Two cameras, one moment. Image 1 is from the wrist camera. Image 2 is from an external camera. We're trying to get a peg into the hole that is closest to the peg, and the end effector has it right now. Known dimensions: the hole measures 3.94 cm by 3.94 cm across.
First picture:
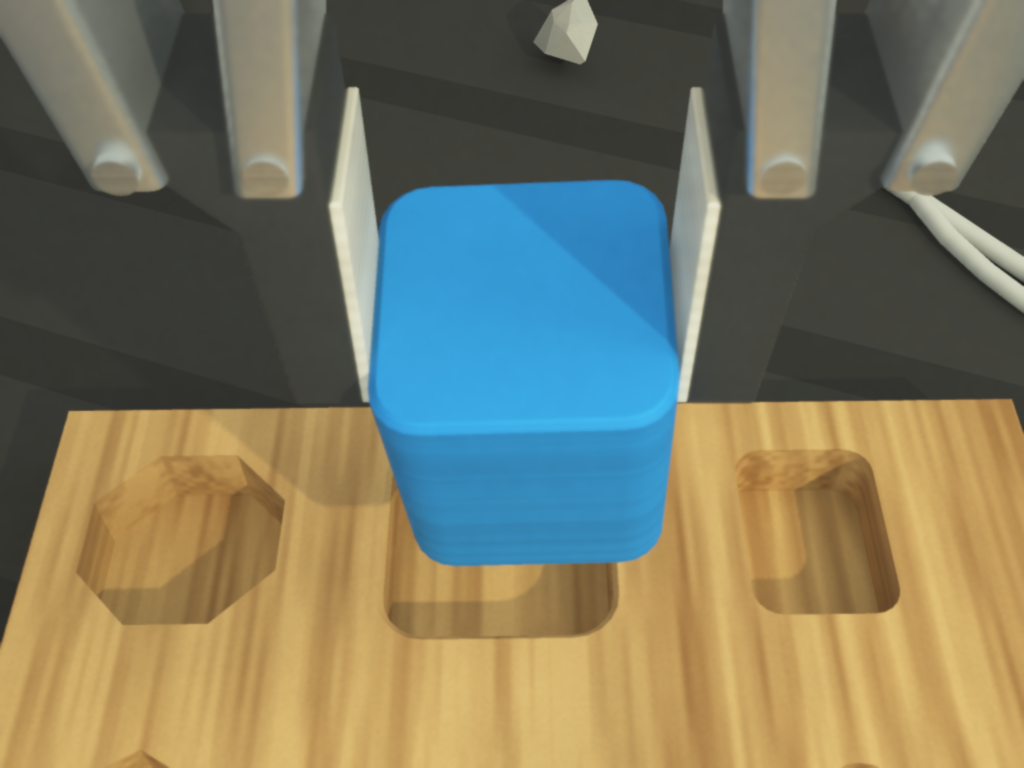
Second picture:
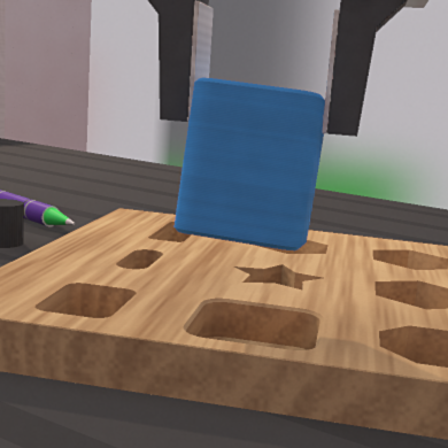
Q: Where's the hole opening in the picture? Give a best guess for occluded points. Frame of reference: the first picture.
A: (498, 531)
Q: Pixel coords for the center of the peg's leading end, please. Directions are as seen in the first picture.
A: (537, 453)
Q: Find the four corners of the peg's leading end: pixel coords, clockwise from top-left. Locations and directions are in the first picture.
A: (429, 361), (643, 354), (657, 557), (420, 562)
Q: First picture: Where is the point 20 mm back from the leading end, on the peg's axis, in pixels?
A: (531, 391)
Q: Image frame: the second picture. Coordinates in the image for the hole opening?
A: (256, 321)
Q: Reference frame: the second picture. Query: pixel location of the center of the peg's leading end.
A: (242, 238)
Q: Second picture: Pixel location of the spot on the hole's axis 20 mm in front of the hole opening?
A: (262, 261)
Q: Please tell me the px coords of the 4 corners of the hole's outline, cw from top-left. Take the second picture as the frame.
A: (208, 297), (321, 311), (314, 352), (181, 333)
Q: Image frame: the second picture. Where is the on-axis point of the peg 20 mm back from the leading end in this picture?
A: (252, 174)
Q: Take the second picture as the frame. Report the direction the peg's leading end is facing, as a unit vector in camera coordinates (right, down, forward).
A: [-0.15, 0.98, 0.11]
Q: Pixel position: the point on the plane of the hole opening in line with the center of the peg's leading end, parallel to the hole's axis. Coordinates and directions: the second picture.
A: (235, 317)
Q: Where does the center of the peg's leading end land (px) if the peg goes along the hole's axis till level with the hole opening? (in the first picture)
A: (537, 539)
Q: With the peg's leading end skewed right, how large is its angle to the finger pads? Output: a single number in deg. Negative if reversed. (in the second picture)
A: -3
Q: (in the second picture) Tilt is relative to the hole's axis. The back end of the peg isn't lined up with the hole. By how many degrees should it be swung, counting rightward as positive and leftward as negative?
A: -3°
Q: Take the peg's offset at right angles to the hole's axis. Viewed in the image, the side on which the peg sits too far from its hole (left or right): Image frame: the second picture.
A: Left
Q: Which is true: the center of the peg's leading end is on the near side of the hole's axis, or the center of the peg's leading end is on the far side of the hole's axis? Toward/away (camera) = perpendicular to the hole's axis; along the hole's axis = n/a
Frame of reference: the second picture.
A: Far side
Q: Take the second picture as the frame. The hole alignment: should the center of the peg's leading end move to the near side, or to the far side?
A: Near side
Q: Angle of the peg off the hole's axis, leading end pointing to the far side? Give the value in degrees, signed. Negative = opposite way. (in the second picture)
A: -8
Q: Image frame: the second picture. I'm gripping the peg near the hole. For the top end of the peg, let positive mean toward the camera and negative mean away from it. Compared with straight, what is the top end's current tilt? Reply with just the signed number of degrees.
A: -8
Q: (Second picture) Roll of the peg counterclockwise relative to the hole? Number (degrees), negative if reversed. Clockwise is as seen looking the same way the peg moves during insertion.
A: 0
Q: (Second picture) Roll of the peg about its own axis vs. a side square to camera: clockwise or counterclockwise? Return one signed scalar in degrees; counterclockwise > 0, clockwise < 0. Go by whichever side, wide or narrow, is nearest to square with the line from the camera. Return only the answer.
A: -8
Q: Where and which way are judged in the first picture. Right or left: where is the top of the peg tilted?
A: left
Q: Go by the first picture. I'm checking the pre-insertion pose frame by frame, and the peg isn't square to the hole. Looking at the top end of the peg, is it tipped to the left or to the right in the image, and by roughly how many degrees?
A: To the left, about 3°
